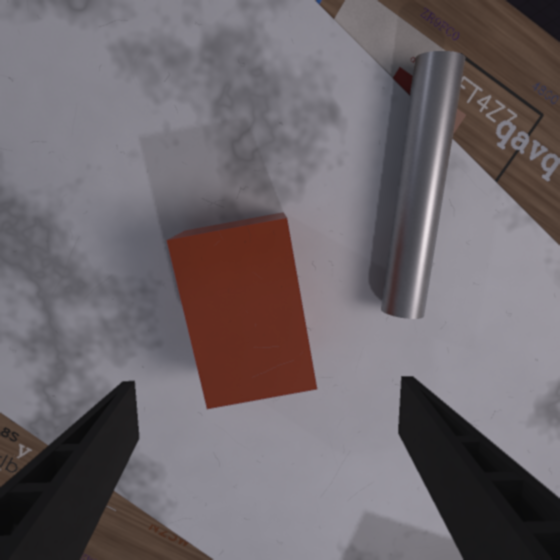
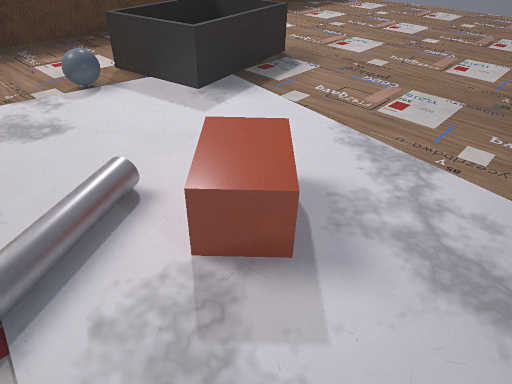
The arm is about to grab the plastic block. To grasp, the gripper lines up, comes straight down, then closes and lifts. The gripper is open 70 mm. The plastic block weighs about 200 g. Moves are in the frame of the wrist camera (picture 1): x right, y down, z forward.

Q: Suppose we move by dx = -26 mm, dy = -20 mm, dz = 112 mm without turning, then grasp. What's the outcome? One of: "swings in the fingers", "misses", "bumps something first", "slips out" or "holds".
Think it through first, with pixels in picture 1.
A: Open fingertips: [158, 307] and [292, 306]
Their height above the table: 25 mm
Way in: a finger hits the plastic block at [301, 333].
Answer: bumps something first
